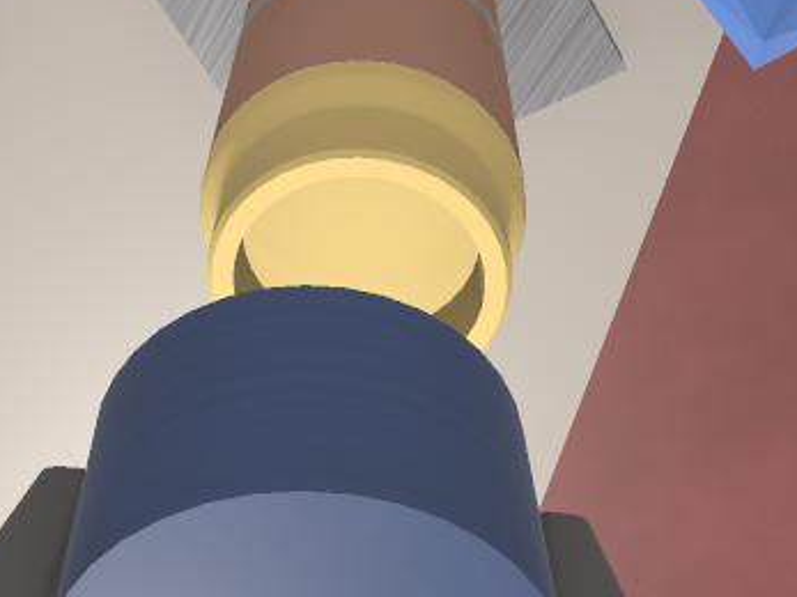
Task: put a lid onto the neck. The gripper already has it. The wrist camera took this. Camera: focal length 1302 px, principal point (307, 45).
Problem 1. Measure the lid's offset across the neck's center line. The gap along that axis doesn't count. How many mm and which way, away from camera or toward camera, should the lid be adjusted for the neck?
7.5 mm away from the camera.
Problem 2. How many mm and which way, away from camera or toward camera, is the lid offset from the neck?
7.5 mm toward the camera.
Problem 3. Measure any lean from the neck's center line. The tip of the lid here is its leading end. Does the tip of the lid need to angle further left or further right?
Further right
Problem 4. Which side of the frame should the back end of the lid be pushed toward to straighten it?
Left
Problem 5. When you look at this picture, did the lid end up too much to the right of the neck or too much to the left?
left
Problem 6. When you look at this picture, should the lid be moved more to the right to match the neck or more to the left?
right
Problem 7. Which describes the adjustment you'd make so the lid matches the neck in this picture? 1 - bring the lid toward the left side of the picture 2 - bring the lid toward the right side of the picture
2
